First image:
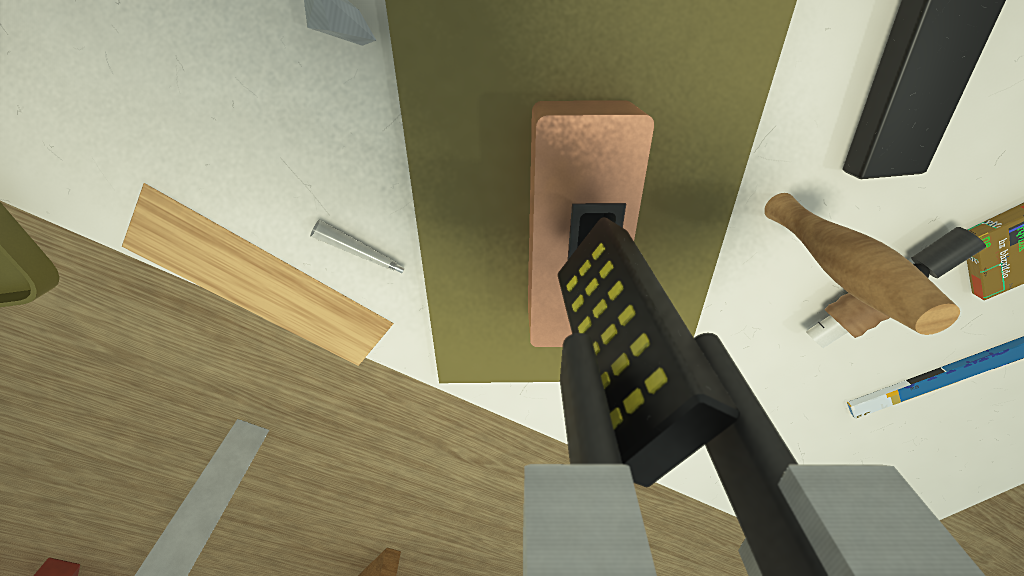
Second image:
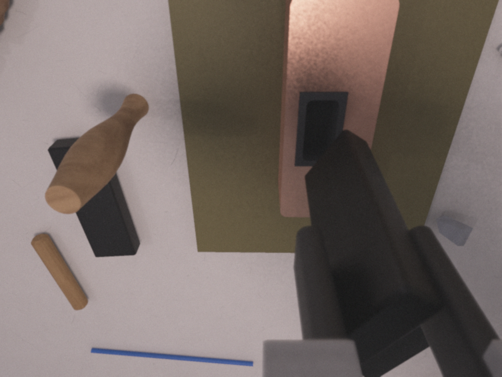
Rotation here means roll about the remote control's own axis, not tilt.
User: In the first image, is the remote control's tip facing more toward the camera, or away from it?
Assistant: away
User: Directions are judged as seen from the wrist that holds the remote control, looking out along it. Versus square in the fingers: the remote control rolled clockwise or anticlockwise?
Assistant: clockwise
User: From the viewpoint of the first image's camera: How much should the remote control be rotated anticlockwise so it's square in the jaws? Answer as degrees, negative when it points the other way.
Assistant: +32
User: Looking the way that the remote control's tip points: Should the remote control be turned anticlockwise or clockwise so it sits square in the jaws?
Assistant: anticlockwise
